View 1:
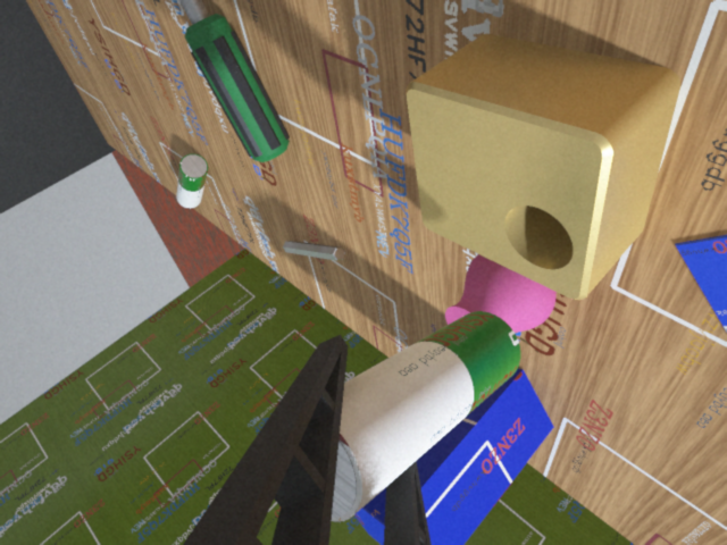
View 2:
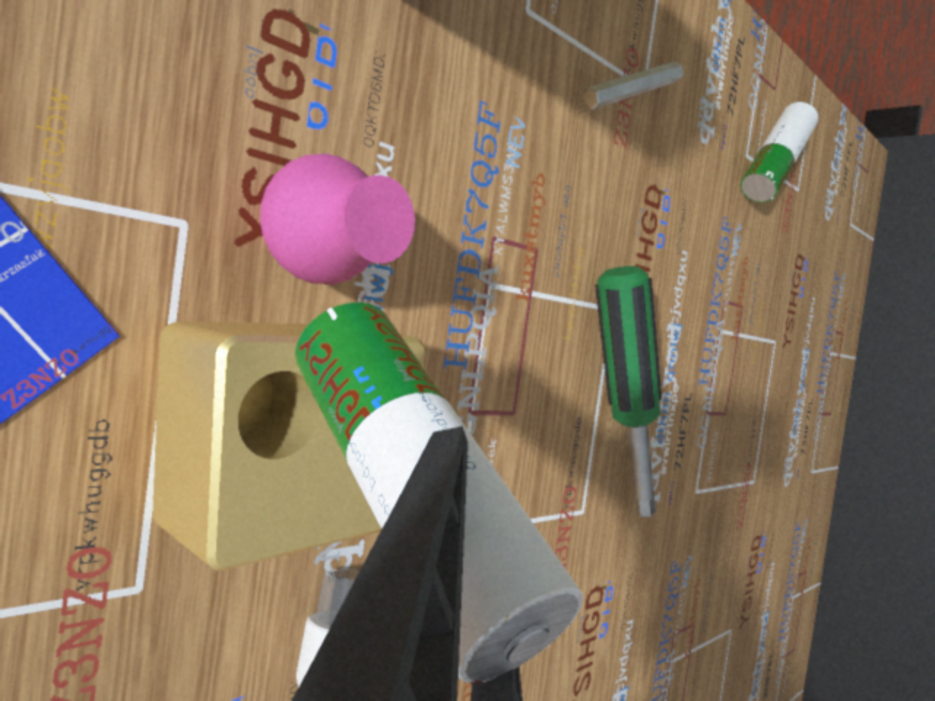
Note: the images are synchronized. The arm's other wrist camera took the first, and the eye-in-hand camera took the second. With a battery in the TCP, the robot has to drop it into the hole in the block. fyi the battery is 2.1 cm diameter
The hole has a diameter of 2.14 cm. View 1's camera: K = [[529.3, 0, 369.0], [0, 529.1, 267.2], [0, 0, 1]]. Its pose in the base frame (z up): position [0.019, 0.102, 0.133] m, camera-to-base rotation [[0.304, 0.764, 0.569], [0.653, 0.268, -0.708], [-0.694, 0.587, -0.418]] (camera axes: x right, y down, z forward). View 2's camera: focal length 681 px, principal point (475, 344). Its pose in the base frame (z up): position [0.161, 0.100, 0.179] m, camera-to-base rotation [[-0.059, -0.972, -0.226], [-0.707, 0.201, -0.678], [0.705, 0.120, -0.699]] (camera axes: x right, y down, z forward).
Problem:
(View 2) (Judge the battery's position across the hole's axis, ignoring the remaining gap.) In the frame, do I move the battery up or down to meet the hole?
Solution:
down
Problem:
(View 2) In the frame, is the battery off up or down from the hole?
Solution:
up
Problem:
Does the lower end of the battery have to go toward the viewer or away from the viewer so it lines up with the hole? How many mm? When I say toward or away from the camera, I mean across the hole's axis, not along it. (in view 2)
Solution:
7 mm away
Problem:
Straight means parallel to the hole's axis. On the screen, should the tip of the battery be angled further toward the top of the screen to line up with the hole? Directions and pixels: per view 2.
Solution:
No
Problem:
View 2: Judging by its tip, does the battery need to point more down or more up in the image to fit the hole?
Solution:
down
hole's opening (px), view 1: (537, 238)
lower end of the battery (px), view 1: (485, 346)
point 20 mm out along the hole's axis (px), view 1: (494, 281)
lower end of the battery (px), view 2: (344, 342)
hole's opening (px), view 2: (280, 415)
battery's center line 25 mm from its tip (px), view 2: (393, 424)
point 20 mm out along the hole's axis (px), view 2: (326, 432)
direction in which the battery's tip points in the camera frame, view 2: [-0.49, -0.61, 0.63]
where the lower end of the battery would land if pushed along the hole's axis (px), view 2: (279, 329)
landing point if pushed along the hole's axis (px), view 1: (538, 290)
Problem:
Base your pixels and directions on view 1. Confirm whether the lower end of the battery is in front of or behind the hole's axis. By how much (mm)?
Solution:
18 mm behind
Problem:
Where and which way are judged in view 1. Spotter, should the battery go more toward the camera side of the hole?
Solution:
Yes
